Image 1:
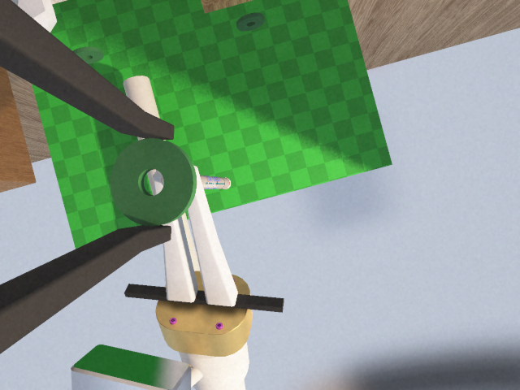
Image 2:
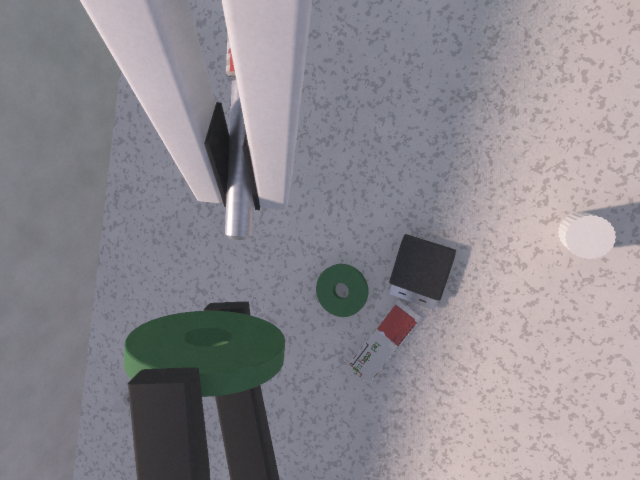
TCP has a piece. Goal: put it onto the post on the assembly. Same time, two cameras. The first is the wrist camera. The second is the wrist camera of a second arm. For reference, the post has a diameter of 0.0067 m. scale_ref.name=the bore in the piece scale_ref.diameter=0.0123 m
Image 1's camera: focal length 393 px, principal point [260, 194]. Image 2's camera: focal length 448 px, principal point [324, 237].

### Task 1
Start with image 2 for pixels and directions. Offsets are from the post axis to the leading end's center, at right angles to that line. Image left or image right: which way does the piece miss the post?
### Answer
Image left
